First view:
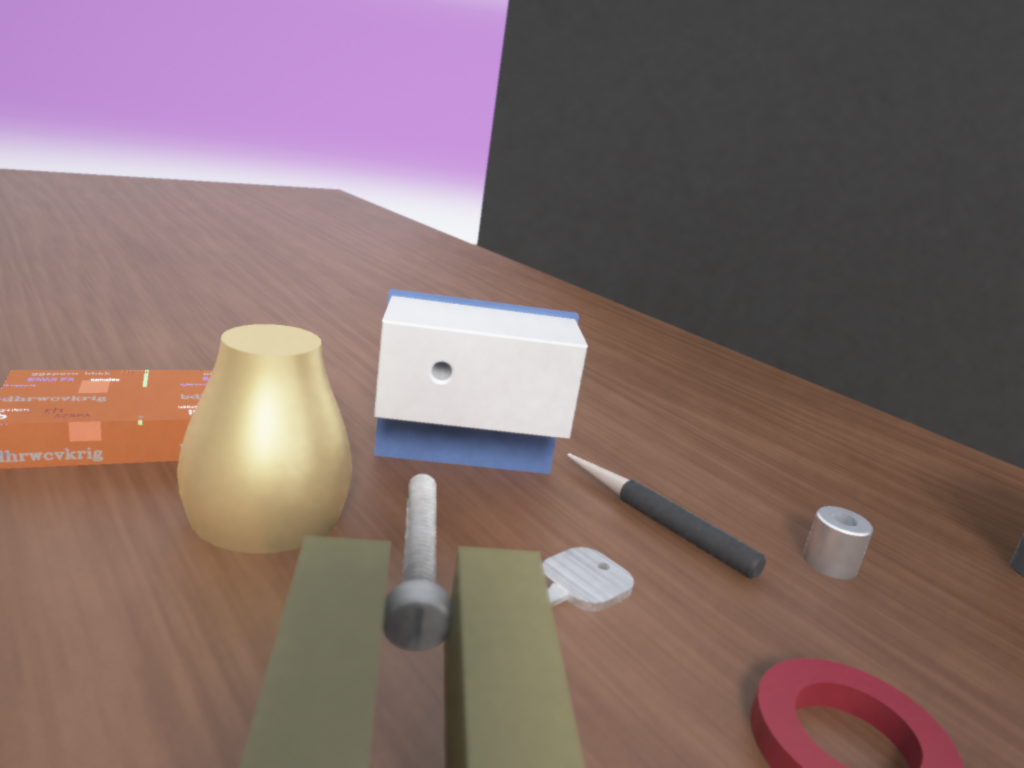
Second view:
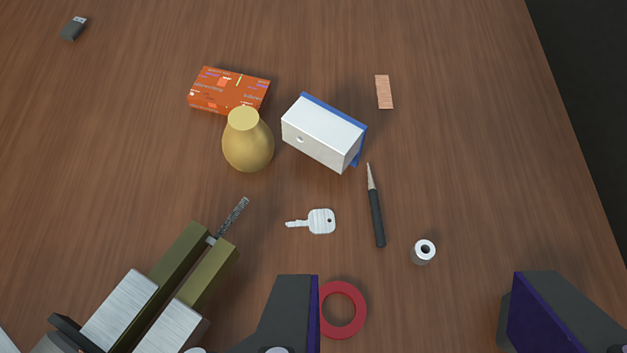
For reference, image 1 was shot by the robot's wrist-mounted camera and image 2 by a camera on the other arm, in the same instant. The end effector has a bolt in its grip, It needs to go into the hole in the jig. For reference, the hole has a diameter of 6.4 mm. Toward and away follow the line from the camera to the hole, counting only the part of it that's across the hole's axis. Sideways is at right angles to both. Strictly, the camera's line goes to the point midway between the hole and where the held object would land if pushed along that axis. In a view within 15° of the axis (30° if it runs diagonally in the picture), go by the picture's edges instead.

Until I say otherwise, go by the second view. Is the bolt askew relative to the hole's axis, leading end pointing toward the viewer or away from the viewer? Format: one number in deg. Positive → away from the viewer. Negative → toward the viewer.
-0.9
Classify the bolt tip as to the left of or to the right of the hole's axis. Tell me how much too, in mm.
Left, 1.4 mm
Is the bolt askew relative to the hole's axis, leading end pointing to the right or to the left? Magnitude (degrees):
Left, 3.0 degrees
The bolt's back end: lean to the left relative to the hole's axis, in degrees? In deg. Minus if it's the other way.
-3.0
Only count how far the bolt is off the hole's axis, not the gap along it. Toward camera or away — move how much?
1.3 mm toward the camera.
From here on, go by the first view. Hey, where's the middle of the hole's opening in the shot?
[441, 372]
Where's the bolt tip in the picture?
[422, 485]
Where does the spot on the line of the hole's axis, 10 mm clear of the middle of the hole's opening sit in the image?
[440, 383]
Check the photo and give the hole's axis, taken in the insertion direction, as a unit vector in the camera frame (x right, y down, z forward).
[-0.06, -0.36, 0.93]
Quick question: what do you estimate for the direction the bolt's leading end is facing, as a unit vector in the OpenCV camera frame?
[-0.09, -0.40, 0.91]
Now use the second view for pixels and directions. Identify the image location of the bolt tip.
[246, 199]
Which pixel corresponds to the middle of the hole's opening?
[299, 139]
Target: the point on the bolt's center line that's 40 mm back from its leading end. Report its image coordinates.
[214, 240]
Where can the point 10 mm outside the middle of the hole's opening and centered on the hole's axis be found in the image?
[293, 147]
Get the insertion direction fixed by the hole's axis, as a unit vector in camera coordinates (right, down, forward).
[0.56, -0.71, 0.42]
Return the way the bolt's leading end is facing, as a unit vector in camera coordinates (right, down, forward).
[0.52, -0.75, 0.40]
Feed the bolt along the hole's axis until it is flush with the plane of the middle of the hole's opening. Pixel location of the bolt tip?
[298, 138]
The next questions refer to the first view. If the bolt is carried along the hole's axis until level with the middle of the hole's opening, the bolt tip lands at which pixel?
[435, 373]
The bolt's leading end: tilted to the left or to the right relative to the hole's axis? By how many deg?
Left, 2.4 degrees
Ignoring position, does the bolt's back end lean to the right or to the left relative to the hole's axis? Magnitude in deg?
Right, 2.4 degrees
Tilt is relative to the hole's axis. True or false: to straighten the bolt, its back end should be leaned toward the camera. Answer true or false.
true
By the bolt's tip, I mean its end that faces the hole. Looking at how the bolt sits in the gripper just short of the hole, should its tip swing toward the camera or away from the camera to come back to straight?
Its tip should swing 2.0° away from the camera.
